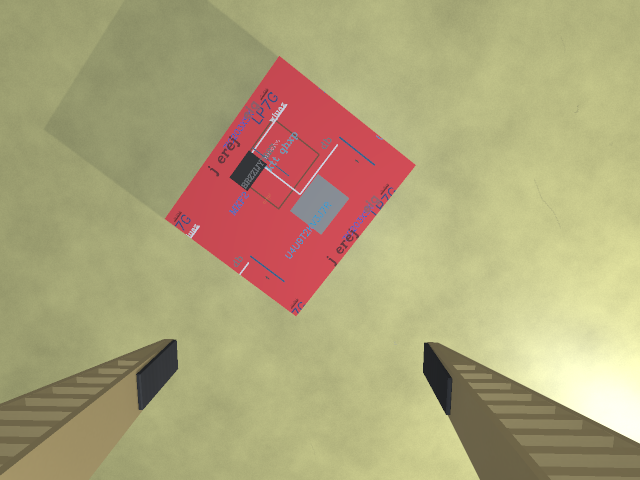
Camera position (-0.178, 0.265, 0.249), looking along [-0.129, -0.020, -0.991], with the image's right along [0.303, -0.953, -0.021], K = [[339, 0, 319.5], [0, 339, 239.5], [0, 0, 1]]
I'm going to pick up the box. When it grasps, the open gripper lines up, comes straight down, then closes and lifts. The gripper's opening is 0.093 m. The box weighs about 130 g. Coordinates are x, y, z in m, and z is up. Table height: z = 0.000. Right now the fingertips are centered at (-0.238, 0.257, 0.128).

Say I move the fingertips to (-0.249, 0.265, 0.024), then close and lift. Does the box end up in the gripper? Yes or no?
No

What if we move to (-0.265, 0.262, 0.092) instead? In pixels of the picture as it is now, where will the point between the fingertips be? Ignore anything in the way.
(278, 367)

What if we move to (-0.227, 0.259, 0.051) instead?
(310, 277)

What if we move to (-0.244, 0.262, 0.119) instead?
(284, 354)
